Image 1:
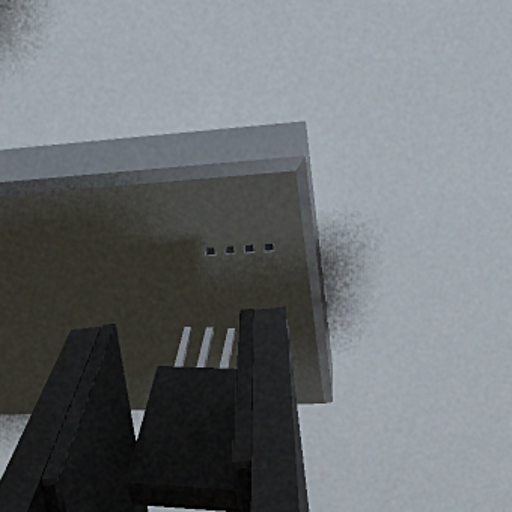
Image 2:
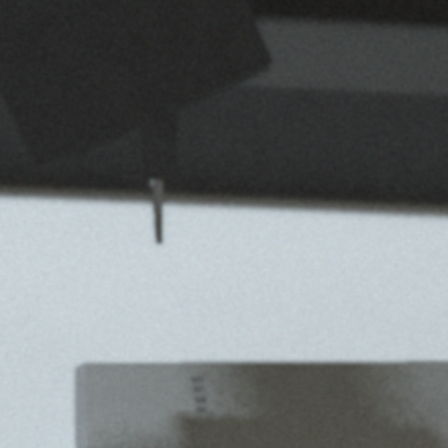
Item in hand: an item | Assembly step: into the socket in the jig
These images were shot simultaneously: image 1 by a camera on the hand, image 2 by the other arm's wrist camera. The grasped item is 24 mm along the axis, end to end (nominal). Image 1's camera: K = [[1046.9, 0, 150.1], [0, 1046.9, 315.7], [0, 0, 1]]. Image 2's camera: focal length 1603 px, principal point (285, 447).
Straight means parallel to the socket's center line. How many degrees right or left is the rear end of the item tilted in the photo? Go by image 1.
5.5° left.
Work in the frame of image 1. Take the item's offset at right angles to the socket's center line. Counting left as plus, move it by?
-1 mm
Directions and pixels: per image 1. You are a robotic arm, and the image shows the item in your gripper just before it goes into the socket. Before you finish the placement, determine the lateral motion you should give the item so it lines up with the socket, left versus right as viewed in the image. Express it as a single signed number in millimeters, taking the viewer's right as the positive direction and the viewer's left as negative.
+1 mm
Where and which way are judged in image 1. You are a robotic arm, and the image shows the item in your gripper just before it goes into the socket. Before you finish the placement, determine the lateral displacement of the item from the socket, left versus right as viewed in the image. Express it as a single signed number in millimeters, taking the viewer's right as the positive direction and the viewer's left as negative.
-1 mm
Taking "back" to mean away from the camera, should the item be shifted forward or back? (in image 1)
back
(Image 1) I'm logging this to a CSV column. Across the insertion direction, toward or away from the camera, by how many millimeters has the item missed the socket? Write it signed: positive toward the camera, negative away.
5
